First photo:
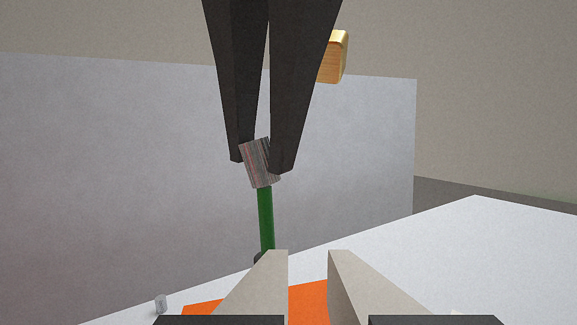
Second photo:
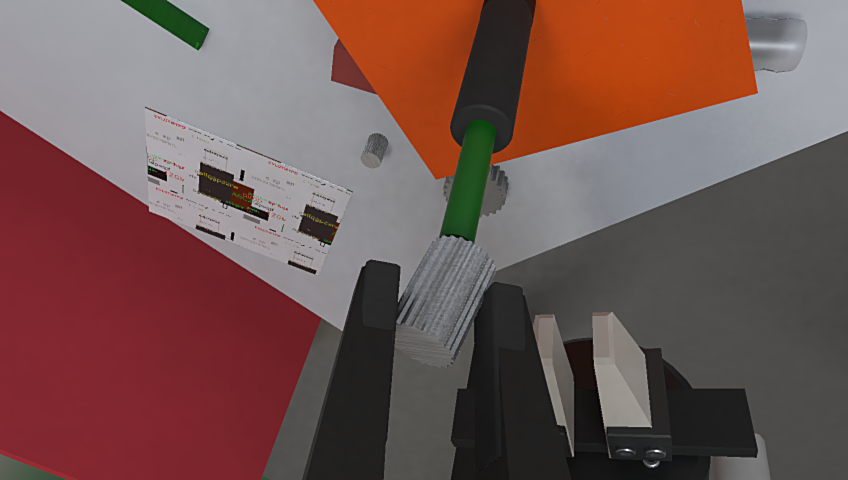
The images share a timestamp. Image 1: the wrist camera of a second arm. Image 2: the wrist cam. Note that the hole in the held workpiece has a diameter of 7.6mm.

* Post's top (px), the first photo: [264, 186]
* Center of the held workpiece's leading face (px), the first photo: [266, 183]
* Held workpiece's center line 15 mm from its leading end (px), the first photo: [257, 152]
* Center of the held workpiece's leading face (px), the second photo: [463, 259]
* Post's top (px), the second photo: [455, 246]
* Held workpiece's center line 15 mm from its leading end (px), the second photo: [431, 319]
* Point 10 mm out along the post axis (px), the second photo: [446, 285]
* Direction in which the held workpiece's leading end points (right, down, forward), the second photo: [0.43, -0.74, 0.53]
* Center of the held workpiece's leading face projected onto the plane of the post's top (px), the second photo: [464, 250]
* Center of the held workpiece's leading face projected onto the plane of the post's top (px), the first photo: [267, 187]

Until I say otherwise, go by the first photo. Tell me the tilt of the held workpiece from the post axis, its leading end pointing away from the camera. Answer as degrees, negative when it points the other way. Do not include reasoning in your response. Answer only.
-2

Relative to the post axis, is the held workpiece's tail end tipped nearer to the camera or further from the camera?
Further

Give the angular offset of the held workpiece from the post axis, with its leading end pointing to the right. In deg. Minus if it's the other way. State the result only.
14

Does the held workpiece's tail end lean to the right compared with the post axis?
No

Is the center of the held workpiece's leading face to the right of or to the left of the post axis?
Right

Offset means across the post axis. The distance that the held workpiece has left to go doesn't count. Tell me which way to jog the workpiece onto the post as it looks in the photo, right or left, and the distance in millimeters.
Left, 1.4 millimeters

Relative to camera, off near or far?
Near

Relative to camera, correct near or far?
Far

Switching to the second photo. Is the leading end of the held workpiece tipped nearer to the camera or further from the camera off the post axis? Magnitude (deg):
Nearer, 5 degrees

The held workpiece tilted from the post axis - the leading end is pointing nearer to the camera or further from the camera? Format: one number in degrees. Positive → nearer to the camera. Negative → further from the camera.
5
